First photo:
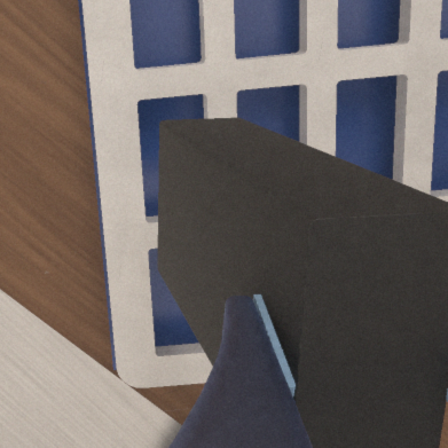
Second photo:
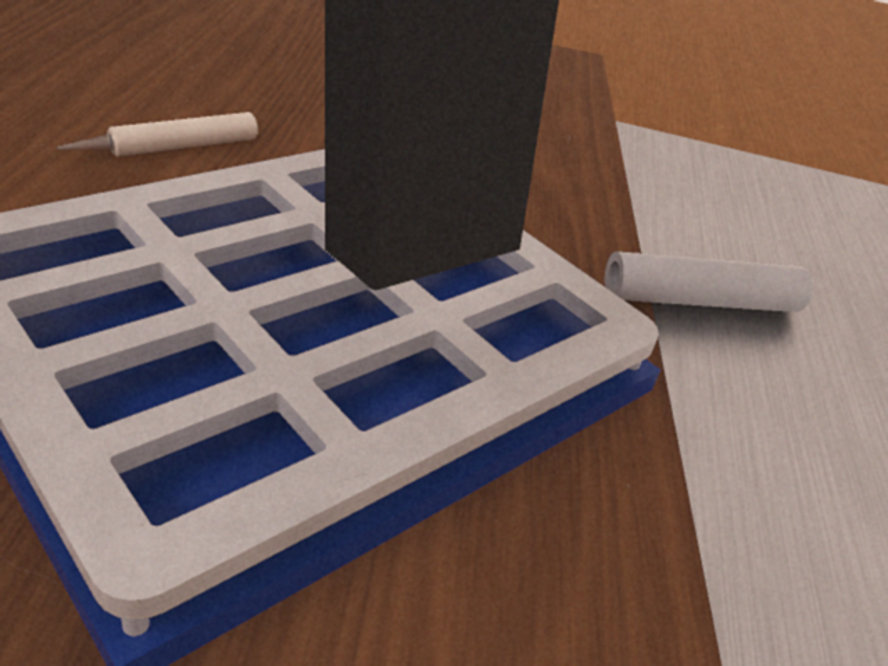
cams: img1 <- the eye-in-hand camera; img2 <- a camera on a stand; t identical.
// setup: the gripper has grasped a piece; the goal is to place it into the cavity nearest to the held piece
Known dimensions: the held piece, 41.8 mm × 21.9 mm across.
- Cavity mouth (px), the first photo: (175, 160)
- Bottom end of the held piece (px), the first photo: (198, 196)
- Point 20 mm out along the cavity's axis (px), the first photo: (185, 176)
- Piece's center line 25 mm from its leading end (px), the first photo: (232, 228)
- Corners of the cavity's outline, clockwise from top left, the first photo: (136, 100), (206, 93), (212, 217), (145, 223)
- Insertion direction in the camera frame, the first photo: [0.00, -0.26, 0.97]
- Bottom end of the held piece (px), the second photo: (424, 248)
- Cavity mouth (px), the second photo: (402, 376)
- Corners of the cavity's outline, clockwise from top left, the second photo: (310, 378), (436, 329), (488, 374), (361, 433)
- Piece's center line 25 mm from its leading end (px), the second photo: (433, 145)
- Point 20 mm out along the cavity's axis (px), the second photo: (412, 316)
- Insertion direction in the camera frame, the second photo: [-0.16, 0.77, 0.62]
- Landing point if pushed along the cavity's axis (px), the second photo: (402, 376)
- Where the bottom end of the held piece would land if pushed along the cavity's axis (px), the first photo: (175, 160)
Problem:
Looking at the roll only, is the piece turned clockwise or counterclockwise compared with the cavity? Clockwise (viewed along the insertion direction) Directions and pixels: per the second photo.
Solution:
Clockwise
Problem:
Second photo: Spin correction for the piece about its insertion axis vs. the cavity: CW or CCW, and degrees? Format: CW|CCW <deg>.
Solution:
CCW 5
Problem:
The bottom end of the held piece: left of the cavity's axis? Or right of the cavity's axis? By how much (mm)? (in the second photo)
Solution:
0.0 mm
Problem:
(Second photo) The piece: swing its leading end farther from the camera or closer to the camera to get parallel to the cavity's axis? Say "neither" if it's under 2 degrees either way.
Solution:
Farther
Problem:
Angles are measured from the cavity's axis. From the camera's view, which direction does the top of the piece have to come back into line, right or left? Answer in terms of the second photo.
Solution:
Right
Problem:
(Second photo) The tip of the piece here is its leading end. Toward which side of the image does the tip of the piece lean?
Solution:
Right
